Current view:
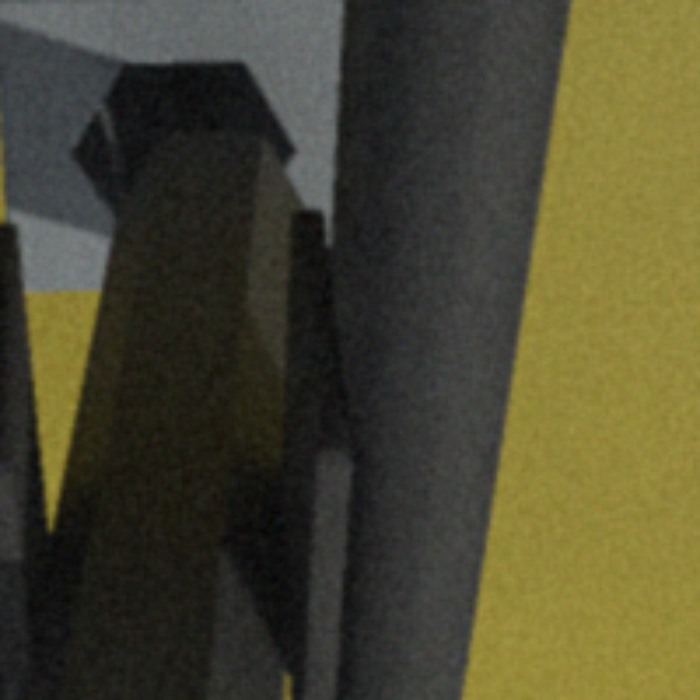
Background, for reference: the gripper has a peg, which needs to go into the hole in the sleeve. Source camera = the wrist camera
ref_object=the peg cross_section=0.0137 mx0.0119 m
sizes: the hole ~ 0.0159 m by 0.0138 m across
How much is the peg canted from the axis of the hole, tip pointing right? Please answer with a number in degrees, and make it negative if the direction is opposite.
5
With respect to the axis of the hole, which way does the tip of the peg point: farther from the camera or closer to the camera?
farther
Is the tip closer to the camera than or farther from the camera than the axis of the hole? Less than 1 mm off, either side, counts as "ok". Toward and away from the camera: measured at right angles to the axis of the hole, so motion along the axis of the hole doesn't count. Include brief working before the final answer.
Tip at [213, 213], hole at [183, 153]
Gap along the axis ≈ 4.5 mm
Pushed straight in, it lands at [210, 176]
Its miss has a component of 25.6 px farther from the camera
Scale that way ≈ 12.35 px/mm
Offset = 25.6 / 12.35 = 2.1 mm
Answer: farther
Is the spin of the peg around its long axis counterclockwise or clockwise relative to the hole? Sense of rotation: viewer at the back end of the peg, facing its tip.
counterclockwise
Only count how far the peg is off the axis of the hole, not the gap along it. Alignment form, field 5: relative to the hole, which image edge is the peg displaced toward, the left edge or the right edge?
Right edge
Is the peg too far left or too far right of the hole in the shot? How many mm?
Right, 1.9 mm
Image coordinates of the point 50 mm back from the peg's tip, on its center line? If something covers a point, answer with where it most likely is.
[156, 648]
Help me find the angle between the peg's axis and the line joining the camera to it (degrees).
26°
